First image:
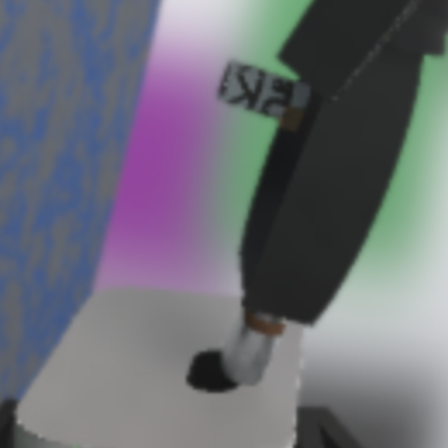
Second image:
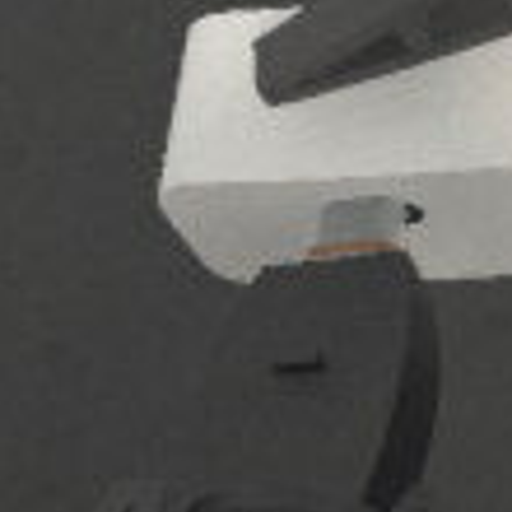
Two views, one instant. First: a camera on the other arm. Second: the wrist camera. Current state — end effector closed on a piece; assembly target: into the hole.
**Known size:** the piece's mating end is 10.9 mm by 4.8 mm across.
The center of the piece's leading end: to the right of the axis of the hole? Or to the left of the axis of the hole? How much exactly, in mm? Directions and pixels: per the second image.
Left, 1 mm

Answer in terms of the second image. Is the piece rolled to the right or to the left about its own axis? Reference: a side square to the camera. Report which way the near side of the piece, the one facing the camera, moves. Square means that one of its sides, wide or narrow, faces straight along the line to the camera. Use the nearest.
Left

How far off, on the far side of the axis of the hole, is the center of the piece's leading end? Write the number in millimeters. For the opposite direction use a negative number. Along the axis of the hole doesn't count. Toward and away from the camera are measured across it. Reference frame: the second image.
-3

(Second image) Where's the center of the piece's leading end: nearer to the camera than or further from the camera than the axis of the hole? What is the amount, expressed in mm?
Nearer, 3 mm

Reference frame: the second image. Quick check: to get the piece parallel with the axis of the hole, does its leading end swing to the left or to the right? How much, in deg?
Left, 5°

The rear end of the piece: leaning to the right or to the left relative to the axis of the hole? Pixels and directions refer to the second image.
Left

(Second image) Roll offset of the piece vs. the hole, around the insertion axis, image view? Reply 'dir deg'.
ccw 8

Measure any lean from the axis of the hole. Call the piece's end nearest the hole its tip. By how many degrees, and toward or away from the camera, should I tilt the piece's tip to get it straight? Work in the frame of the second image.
16 degrees, toward the camera.

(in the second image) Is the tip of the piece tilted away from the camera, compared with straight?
Yes
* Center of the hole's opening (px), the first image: (215, 370)
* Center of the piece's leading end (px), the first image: (240, 364)
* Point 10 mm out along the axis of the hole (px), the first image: (220, 298)
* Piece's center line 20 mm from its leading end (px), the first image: (300, 224)
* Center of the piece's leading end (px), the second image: (362, 211)
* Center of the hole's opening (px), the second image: (373, 215)
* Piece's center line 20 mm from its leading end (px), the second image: (333, 340)
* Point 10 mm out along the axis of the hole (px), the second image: (366, 289)
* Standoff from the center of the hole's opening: 1 mm
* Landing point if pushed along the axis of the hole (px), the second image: (363, 205)
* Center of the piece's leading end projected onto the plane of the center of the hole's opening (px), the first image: (239, 370)

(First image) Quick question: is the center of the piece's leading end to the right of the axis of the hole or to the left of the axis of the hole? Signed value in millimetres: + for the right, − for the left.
+3
